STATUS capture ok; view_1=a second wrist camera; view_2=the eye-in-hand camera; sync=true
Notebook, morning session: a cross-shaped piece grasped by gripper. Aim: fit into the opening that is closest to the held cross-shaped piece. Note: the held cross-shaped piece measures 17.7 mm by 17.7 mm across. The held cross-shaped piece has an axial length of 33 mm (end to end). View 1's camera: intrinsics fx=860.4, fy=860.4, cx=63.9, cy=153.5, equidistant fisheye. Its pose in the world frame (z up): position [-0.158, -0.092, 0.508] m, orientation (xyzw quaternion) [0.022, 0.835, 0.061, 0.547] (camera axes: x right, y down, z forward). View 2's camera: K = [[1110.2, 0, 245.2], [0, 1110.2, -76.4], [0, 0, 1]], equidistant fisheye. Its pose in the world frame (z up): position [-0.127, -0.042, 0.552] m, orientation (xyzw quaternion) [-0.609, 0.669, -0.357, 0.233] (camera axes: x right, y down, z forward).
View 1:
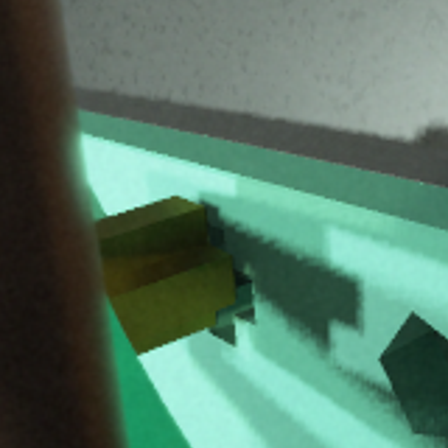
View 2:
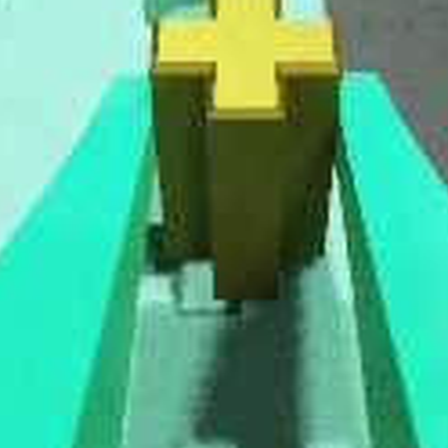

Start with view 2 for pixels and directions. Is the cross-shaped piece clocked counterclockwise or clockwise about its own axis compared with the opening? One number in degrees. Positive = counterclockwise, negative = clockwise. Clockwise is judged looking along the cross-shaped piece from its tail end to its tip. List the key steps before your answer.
Across its tip, its midline runs from [175, 237] to [315, 237]
Matched to the opening, that would run from [175, 240] to [315, 234]
So it's rolled about 3° clockwise
Final answer: -3
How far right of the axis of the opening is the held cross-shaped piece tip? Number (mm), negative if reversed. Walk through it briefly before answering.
Tip at [245, 237], opening at [207, 248]
Gap along the axis ≈ 1.7 mm
Pushed straight in, it lands at [245, 246]
Its miss has a component of 38.4 px right
Scale that way ≈ 8.63 px/mm
Offset = 38.4 / 8.63 = 4.4 mm
Final answer: 4.4
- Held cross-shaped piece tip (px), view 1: [201, 258]
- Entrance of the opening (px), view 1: [215, 284]
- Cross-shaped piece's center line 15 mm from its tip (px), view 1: [107, 291]
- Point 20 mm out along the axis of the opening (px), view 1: [91, 330]
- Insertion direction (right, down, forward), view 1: [0.90, -0.25, 0.37]
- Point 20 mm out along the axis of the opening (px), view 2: [202, 142]
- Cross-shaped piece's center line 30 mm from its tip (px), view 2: [245, 62]
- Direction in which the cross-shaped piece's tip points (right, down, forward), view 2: [0.00, 0.76, 0.65]
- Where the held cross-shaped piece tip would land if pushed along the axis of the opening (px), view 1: [211, 254]
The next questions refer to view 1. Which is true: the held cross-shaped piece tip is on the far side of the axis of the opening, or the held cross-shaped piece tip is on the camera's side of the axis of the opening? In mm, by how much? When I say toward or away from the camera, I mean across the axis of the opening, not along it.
Camera's side, 1.8 mm
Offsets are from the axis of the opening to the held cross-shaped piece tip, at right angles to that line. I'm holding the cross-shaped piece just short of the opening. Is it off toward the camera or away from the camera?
It's off toward the camera.
